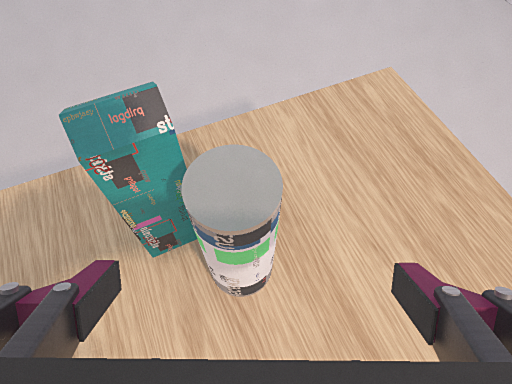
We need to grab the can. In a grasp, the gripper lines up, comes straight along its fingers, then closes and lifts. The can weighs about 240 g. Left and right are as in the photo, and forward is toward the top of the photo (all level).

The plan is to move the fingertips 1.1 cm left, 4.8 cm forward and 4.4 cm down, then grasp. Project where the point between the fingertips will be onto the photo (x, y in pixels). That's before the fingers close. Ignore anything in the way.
(235, 212)

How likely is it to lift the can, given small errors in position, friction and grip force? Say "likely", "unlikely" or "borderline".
likely
